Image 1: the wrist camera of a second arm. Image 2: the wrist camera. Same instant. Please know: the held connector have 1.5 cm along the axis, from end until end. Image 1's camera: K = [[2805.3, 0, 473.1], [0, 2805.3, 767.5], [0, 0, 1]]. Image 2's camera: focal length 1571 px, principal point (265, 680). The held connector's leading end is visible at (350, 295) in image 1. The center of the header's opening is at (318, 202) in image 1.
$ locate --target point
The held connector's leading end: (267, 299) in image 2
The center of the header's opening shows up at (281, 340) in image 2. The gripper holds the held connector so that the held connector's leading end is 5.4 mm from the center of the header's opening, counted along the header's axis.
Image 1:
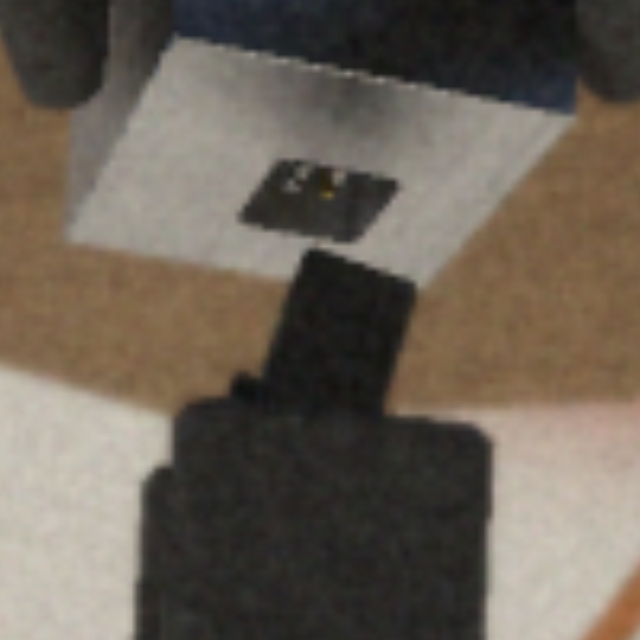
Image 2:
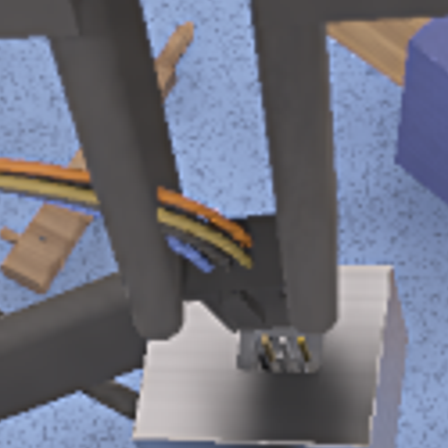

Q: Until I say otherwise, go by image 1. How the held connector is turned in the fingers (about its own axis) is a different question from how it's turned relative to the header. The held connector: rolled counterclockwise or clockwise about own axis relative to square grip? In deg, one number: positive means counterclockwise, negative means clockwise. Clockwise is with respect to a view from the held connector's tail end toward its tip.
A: 1.2
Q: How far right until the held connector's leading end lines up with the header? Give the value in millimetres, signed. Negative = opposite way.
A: -2.0
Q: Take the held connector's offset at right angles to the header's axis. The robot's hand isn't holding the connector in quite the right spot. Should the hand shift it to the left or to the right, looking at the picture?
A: It should shift it to the left.
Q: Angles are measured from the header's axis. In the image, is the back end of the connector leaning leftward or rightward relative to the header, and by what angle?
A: Leftward, 13.1°
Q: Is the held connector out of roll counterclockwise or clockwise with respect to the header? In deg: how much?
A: counterclockwise, 6.7°
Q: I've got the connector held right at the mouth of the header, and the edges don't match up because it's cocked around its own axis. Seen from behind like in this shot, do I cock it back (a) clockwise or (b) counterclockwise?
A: a
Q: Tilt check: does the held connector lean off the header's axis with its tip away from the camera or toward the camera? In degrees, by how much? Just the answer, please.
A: away, 4.7°
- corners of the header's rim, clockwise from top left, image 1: (278, 156), (406, 181), (355, 245), (232, 223)
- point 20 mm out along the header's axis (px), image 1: (300, 550)
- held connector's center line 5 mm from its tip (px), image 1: (325, 375)
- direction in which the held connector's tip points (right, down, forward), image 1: [0.25, -0.91, 0.32]
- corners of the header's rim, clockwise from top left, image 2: (244, 309), (327, 311), (319, 372), (235, 370)
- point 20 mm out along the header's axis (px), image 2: (241, 238)
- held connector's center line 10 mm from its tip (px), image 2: (243, 270)
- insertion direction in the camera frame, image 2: [0.20, 0.28, 0.94]
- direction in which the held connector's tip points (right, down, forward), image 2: [0.23, 0.04, 0.97]
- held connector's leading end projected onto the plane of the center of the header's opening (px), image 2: (277, 324)
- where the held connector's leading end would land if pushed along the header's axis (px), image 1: (354, 204)
